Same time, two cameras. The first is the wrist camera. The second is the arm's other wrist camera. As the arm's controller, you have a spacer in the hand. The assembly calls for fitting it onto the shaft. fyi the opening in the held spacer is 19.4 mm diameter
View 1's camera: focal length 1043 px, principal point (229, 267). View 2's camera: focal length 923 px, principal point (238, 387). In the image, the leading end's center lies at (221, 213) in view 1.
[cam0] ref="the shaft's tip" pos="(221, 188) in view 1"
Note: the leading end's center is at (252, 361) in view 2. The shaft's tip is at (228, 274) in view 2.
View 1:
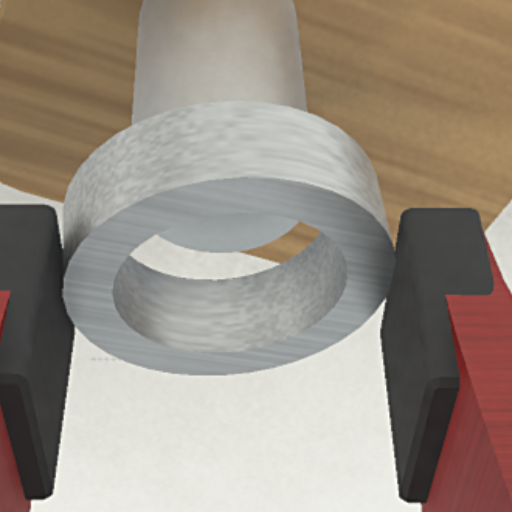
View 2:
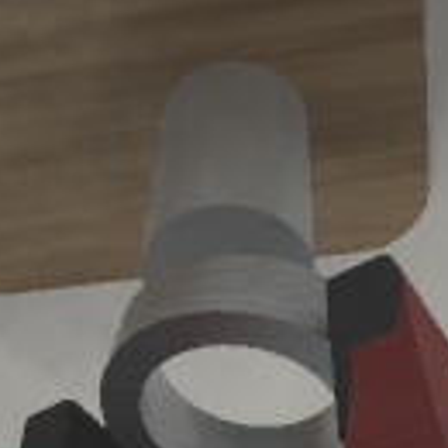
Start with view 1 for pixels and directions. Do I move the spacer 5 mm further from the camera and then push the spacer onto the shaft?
No. Tilt the spacer's tail end 4° to the left and 6° nearer to the camera, pivoting on its leading end. Then make that move, and push it straight on.
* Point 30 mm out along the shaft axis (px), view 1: (226, 455)
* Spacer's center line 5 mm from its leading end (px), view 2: (245, 396)
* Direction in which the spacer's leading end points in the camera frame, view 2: [0.15, -0.71, 0.69]
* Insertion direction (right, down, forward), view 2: [0.02, -0.75, 0.66]
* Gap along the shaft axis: 8 mm
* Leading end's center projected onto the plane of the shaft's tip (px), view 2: (253, 303)
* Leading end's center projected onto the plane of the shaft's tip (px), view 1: (220, 150)
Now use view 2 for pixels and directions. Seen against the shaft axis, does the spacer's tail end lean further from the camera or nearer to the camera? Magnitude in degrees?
3° nearer
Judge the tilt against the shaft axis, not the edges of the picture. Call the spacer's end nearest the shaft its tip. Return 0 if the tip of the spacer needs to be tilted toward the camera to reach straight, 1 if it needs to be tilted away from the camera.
0
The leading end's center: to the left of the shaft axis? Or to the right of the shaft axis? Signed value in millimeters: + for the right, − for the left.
+3
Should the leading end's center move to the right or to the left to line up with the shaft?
Left
